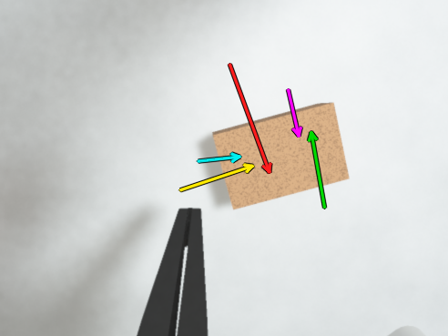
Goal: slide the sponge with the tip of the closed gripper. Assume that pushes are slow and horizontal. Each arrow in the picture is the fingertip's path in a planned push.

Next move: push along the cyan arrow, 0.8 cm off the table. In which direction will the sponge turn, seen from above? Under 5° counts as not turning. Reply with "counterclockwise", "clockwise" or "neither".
neither
